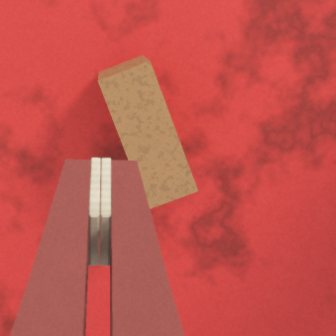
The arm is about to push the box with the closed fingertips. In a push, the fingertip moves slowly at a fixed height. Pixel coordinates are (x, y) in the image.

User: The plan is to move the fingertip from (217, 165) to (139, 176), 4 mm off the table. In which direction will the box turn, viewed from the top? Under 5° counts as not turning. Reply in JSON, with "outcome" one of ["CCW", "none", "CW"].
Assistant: {"outcome": "CW"}
